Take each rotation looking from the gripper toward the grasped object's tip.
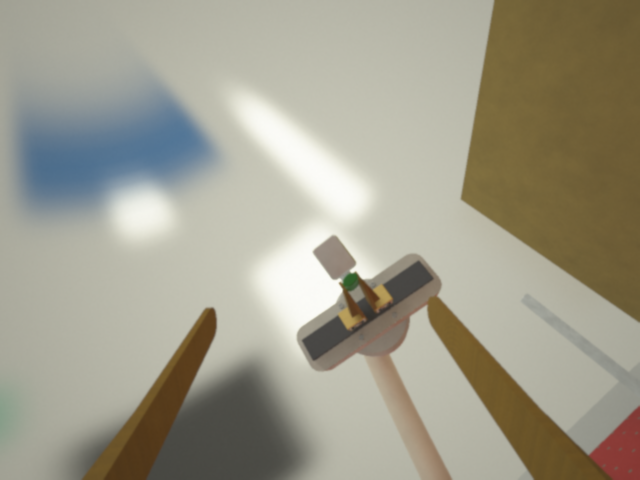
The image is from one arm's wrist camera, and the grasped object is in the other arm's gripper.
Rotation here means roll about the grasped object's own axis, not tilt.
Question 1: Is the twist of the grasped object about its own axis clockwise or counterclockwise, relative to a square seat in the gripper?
clockwise
